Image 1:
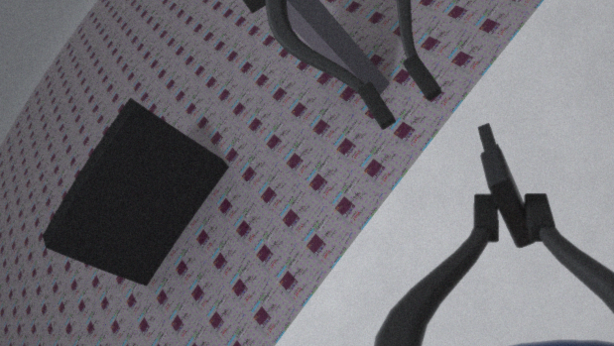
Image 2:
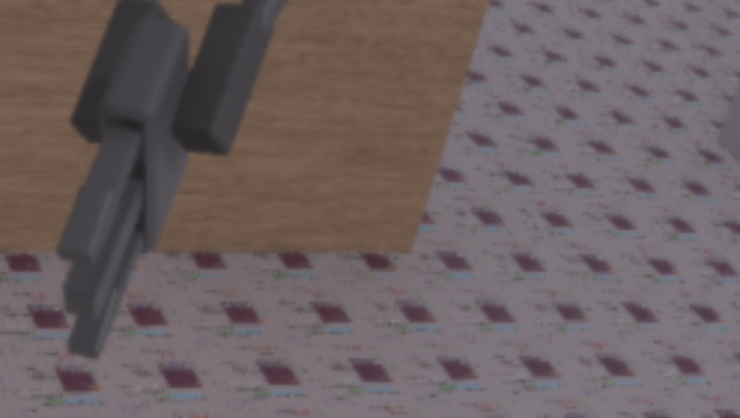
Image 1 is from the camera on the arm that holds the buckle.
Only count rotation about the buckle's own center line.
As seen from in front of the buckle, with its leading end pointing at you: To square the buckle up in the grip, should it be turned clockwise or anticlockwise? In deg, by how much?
20° anticlockwise
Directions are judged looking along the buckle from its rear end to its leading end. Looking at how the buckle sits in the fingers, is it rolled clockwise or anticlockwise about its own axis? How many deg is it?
20° anticlockwise
